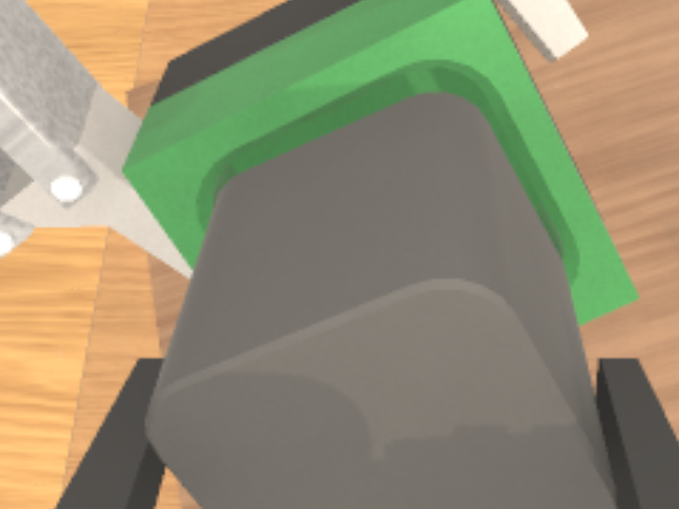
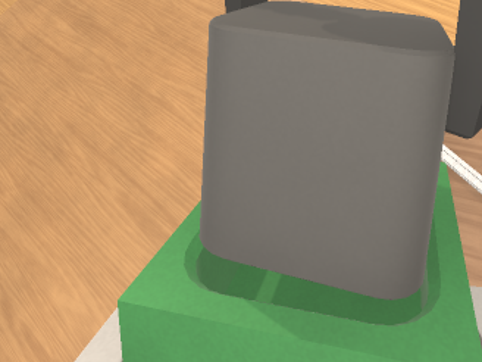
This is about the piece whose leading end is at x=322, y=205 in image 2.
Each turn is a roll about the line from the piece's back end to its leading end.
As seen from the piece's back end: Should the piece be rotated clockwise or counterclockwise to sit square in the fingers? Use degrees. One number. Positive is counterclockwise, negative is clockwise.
-27
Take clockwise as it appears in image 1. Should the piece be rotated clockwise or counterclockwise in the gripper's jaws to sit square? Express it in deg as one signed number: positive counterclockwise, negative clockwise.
-27
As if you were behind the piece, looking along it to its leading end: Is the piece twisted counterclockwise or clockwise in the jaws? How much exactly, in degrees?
27° counterclockwise
